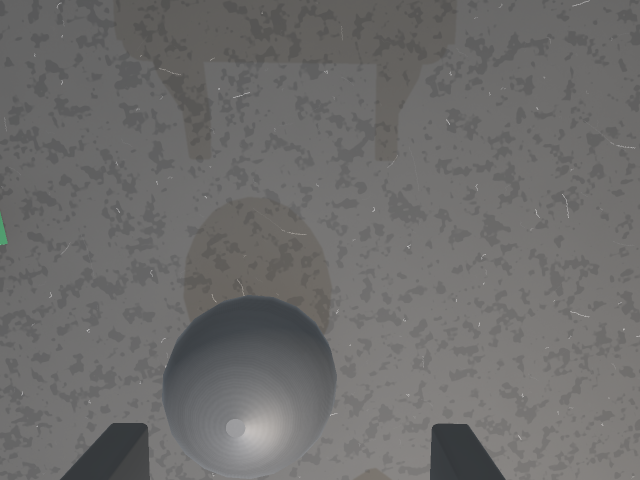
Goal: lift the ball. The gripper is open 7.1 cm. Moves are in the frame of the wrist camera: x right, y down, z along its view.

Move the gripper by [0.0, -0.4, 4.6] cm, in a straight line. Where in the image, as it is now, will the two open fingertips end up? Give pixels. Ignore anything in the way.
[202, 376] and [394, 377]

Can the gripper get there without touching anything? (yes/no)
no

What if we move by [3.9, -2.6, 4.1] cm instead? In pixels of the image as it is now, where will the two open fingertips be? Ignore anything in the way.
[308, 321] and [507, 322]
